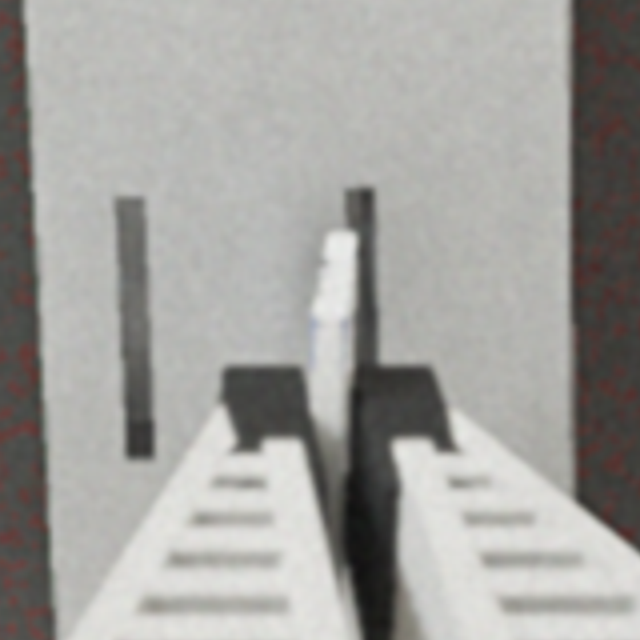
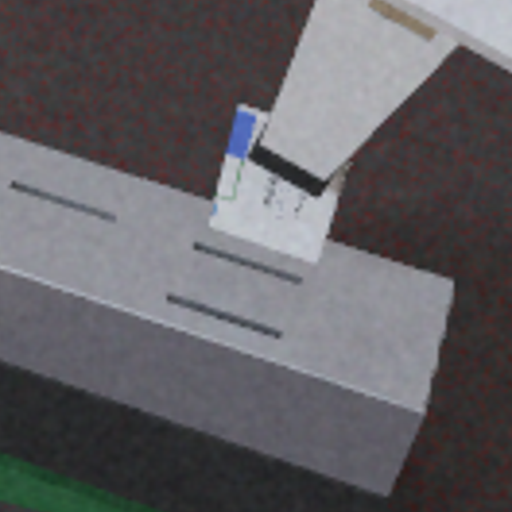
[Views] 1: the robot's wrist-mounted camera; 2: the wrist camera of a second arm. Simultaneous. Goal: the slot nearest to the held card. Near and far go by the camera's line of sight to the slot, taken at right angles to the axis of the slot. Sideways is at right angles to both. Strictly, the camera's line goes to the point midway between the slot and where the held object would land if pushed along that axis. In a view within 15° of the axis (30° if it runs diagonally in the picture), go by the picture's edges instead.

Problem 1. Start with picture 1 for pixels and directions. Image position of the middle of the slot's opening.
(363, 321)
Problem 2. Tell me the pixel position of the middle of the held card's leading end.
(339, 371)
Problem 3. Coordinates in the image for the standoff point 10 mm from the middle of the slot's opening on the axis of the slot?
(377, 348)
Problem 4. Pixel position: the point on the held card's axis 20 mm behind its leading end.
(332, 435)
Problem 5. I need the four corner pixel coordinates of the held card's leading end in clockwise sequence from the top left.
(329, 233), (354, 234), (349, 505), (325, 504)
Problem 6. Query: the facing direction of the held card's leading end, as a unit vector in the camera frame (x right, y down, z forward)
[0.14, -0.13, 0.98]
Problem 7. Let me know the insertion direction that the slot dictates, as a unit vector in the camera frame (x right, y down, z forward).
[0.01, -0.15, 0.99]
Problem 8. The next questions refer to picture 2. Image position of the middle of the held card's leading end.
(263, 242)
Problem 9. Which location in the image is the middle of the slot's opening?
(246, 262)
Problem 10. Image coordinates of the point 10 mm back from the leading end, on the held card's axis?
(273, 208)
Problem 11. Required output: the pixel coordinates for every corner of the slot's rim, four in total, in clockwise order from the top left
(194, 241), (302, 277), (300, 284), (190, 248)
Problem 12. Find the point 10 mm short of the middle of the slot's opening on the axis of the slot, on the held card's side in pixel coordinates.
(258, 226)
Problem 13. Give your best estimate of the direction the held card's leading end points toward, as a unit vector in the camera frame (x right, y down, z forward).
[-0.09, 0.66, 0.74]
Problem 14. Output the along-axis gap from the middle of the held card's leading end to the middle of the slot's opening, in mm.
9
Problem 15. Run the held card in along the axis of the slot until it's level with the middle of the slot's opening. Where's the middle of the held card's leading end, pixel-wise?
(253, 273)
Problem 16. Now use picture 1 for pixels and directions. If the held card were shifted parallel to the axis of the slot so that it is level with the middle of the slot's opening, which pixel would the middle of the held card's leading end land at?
(329, 346)
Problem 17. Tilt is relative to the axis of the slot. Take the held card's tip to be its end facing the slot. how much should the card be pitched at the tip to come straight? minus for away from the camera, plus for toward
+4°
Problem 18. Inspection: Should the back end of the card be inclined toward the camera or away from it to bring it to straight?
The back end should be inclined 4° away from the camera.
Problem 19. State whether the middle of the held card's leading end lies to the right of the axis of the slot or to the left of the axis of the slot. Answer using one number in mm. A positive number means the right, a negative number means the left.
-4
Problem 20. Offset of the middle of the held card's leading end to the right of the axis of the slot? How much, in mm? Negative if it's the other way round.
-4
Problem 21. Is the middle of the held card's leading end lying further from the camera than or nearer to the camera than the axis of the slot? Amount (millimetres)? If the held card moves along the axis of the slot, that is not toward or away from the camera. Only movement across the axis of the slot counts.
1 mm further
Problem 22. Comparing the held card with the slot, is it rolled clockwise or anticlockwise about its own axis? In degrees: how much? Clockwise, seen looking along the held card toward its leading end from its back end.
2 degrees clockwise
